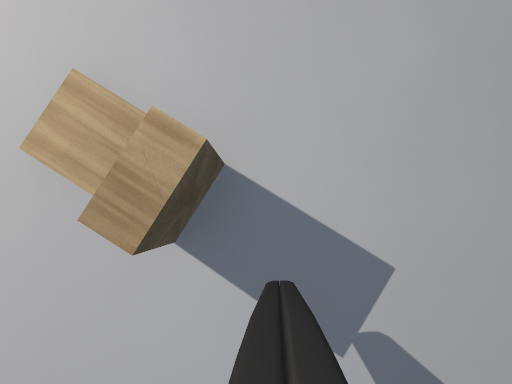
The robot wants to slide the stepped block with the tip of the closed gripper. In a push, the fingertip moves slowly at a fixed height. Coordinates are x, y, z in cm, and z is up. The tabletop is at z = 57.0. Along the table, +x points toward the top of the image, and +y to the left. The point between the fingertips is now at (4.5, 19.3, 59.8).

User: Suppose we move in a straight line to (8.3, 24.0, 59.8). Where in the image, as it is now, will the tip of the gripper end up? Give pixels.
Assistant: (166, 193)

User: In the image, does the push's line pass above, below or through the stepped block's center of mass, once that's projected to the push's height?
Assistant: Through it

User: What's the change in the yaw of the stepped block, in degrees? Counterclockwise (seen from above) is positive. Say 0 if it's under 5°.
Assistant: 0
